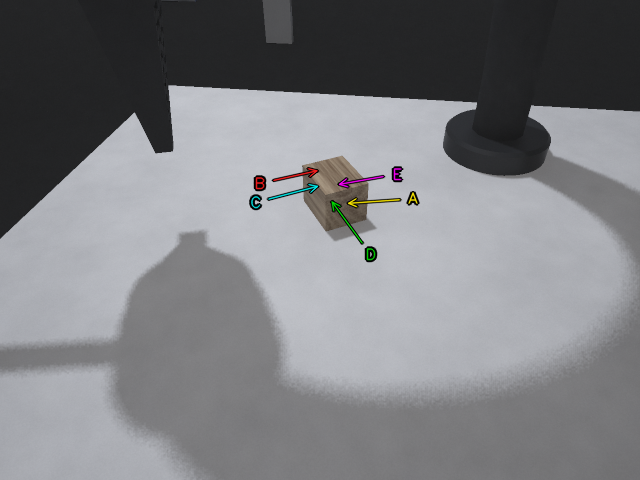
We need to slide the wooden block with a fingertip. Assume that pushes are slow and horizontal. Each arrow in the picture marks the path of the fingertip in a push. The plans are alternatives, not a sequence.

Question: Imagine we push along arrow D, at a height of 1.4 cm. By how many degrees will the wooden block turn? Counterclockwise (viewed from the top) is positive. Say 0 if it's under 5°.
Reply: -13

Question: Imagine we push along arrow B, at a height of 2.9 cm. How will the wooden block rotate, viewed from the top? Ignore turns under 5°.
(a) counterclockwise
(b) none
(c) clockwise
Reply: c
